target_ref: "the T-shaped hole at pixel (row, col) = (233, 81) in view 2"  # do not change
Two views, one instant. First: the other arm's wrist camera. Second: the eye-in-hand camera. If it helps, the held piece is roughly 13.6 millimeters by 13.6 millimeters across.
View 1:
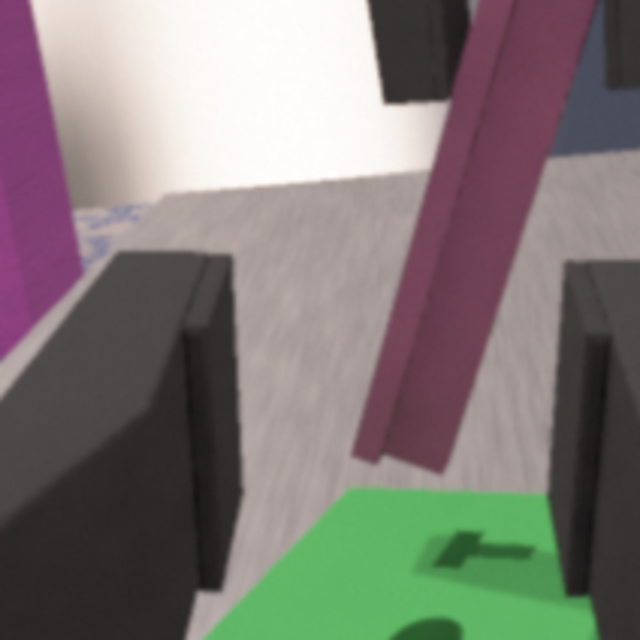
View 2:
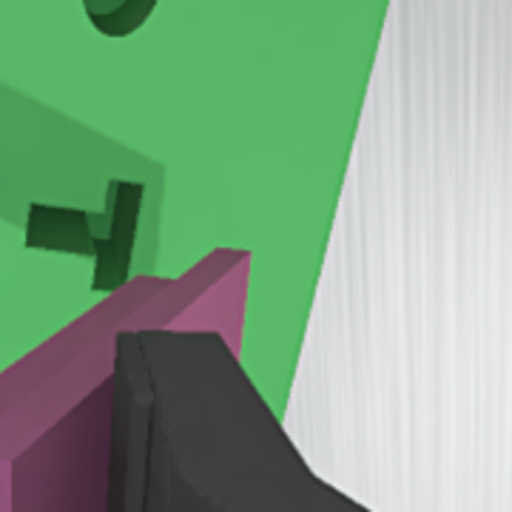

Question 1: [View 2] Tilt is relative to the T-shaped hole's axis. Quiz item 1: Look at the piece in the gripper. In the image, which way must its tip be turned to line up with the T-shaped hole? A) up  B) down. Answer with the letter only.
A
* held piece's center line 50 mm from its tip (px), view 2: [49, 424]
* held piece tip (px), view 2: [190, 302]
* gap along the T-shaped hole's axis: 14 mm
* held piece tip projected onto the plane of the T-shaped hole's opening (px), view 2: [177, 273]
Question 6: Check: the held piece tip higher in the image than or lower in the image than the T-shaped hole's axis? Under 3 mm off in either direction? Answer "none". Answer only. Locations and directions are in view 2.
lower
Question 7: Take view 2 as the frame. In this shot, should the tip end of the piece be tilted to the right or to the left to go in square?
It should be tilted to the left.
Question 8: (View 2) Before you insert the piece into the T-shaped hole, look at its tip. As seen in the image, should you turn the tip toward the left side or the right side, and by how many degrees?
The left side, 21.8 degrees
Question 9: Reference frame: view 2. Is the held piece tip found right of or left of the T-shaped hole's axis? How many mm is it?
right, 13 mm
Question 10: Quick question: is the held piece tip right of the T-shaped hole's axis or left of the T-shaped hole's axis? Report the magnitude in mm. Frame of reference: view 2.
right, 13 mm
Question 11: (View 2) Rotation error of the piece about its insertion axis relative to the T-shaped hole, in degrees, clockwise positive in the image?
-6.7
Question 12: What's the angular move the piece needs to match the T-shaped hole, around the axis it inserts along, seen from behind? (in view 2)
6.7 degrees clockwise
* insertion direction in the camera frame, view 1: [0.09, 0.89, 0.44]
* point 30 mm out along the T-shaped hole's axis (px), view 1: [472, 354]
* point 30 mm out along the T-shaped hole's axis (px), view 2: [95, 298]
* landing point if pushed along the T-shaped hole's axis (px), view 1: [411, 537]
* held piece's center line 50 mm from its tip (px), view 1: [502, 127]
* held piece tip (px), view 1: [403, 454]
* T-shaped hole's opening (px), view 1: [488, 549]
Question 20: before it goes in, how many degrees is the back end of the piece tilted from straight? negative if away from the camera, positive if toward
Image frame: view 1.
+6.9°
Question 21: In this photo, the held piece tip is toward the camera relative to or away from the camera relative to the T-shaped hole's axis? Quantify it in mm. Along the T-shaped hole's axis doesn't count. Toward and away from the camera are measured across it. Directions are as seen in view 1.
away, 7 mm
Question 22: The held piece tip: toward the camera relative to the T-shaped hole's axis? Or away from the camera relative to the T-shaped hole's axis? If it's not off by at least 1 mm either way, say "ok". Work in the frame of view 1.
away
